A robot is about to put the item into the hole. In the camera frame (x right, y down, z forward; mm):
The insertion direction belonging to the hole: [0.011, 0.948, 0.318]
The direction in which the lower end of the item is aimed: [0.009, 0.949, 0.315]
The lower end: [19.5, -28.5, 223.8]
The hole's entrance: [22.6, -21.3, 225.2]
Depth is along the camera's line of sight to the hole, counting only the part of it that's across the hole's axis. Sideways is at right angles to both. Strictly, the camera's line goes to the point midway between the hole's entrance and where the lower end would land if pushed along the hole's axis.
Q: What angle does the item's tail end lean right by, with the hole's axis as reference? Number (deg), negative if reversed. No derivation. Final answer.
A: 0
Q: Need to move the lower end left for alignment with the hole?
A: No
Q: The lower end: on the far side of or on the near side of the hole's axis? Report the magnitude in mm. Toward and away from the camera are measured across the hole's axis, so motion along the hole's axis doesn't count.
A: Far side, 0.6 mm
